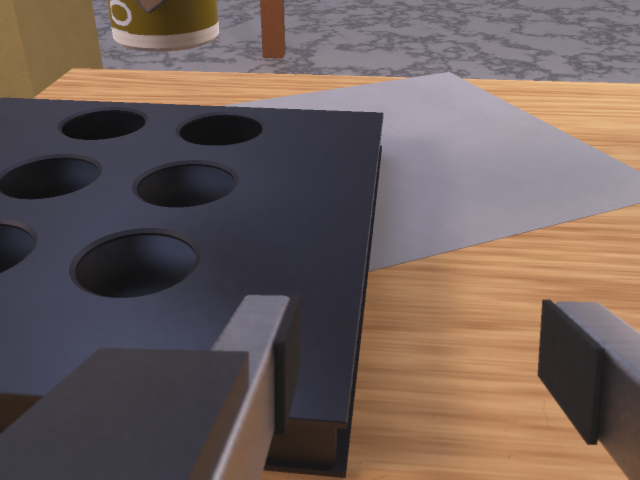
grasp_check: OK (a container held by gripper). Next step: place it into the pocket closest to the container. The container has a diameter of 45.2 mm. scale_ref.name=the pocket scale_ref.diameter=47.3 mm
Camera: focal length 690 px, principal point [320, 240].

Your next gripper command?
Shift the container 0.1 cm nearer to the camera. Then guide it straight in.
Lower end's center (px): [167, 38]
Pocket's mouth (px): [185, 182]
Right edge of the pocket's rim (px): [234, 177]
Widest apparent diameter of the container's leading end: 96 px
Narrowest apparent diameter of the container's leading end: 25 px
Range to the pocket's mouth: 34.3 cm
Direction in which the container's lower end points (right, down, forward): [0.00, 0.85, 0.52]
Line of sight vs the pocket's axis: 64°
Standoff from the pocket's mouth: 6.9 cm
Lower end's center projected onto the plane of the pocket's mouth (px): [184, 181]
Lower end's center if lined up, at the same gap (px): [169, 38]
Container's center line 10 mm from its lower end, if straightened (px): [164, 14]
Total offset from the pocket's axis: 0.1 cm
